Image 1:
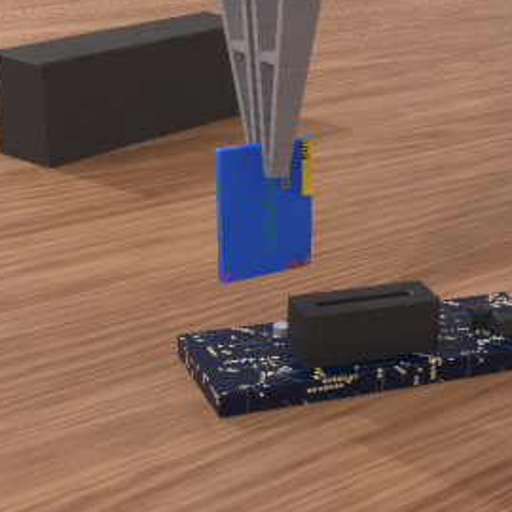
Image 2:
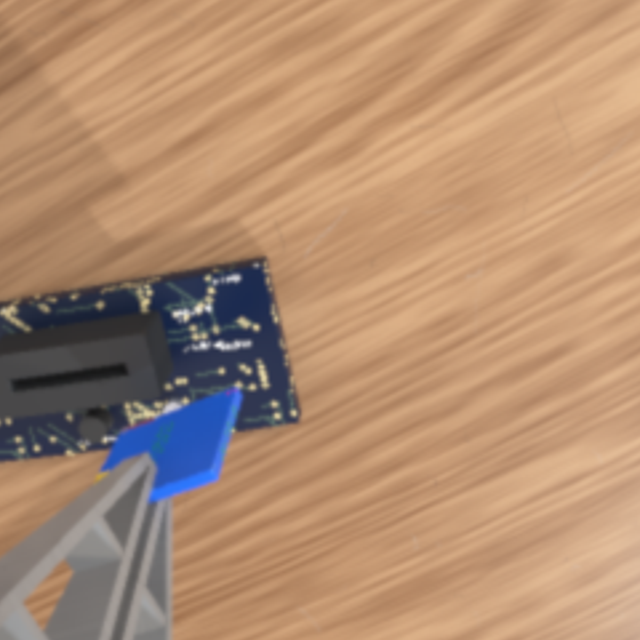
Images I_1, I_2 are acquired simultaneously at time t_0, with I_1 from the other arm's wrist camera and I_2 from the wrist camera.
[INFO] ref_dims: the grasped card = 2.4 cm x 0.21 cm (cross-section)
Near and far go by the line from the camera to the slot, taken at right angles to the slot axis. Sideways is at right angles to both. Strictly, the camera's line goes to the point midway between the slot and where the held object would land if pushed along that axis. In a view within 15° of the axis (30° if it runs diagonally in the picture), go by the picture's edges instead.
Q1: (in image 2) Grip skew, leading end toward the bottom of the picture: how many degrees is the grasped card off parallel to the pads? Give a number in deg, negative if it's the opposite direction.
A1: 2

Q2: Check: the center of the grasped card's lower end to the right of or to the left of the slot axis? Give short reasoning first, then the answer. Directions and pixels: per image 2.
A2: Leading end at (181, 412), slot at (67, 378)
Gap along the axis ≈ 6.3 mm
Pushed straight in, it lands at (187, 398)
Its miss has a component of 114.0 px right
Scale that way ≈ 5.26 px/mm
Offset = 114.0 / 5.26 = 21.7 mm
So: Right

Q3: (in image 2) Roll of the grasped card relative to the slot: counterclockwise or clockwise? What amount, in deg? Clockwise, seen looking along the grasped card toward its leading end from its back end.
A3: Counterclockwise, 12°

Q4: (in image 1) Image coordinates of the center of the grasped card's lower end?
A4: (265, 273)

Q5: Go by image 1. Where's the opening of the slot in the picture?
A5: (364, 297)

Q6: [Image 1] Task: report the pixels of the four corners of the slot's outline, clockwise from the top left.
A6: (315, 301), (408, 290), (412, 293), (319, 305)

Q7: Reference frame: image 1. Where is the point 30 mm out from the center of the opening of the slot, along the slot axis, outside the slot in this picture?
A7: (368, 180)

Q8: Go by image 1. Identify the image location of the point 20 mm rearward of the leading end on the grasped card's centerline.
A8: (265, 193)

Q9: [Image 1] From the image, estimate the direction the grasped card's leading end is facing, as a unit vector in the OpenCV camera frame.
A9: [-0.09, 0.89, 0.44]

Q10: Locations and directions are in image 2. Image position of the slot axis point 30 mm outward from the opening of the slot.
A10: (16, 448)

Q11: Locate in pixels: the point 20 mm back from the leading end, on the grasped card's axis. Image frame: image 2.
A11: (160, 462)

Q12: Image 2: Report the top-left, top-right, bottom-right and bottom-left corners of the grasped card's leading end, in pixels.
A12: (122, 428), (237, 385), (242, 395), (127, 437)

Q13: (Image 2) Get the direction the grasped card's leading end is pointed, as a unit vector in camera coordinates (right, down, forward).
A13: [0.00, -0.22, 0.98]

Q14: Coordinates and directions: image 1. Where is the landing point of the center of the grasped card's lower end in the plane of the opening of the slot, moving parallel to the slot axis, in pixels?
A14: (266, 297)
